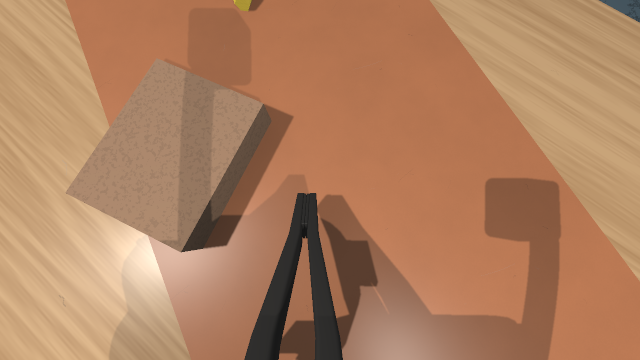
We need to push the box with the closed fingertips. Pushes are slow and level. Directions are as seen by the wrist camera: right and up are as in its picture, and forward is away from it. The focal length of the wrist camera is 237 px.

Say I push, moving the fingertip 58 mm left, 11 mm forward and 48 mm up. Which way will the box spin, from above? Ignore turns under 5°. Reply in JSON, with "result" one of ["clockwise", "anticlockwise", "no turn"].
{"result": "anticlockwise"}
